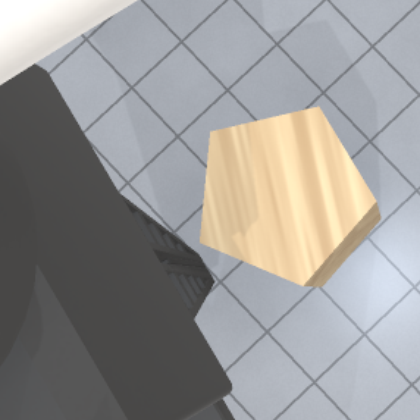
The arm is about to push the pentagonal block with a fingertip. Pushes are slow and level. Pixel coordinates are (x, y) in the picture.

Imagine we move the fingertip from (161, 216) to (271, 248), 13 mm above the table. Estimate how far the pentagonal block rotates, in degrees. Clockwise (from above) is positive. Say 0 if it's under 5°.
-38

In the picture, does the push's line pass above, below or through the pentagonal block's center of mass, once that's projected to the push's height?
Below it

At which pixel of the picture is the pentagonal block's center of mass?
(294, 203)
